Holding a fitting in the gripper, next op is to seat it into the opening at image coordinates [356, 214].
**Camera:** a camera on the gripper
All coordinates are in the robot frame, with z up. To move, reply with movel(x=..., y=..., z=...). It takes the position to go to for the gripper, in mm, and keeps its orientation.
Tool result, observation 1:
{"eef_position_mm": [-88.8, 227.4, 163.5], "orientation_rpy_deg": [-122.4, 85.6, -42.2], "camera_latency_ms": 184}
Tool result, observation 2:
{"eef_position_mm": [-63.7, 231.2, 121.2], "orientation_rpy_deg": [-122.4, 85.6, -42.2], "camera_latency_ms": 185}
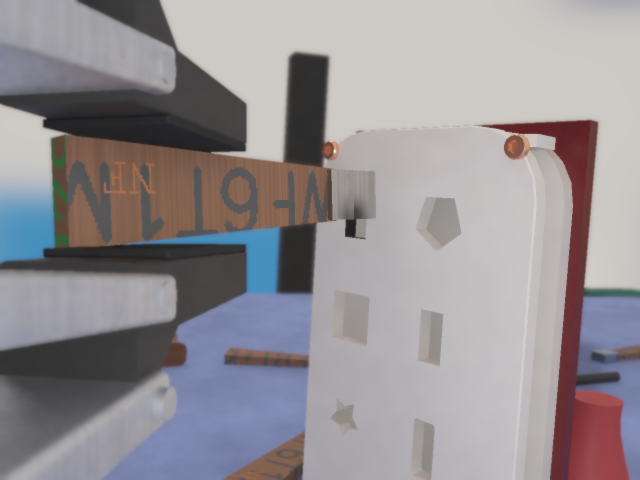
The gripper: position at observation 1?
[-88.8, 227.4, 163.5]
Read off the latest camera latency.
185 ms
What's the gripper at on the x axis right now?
-63.7
